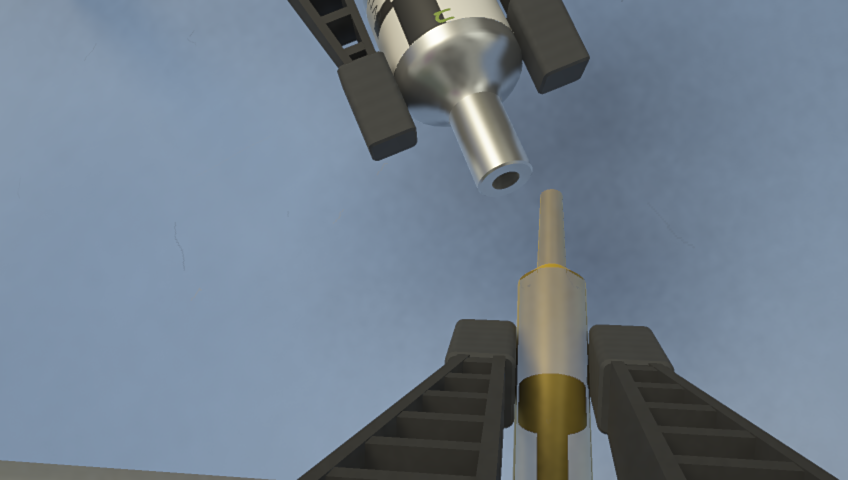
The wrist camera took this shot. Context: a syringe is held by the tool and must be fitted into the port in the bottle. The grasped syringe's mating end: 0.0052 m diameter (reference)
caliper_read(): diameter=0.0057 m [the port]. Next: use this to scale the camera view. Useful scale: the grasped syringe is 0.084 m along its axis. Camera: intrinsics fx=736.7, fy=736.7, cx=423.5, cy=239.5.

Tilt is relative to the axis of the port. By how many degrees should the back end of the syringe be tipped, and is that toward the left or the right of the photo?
19°, toward the right.
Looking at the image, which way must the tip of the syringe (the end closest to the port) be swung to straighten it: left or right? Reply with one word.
left
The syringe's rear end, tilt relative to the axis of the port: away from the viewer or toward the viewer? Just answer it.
toward
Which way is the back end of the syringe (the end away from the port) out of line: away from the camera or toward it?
Toward it
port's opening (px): (505, 180)
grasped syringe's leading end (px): (551, 196)
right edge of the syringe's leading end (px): (562, 194)
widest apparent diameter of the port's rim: 29 px
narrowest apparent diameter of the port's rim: 15 px
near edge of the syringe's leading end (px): (549, 189)
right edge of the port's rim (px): (519, 174)
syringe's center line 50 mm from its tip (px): (552, 451)
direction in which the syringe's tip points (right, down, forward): [0.10, -0.82, 0.57]
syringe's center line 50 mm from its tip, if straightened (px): (670, 446)
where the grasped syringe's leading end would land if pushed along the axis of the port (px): (538, 169)
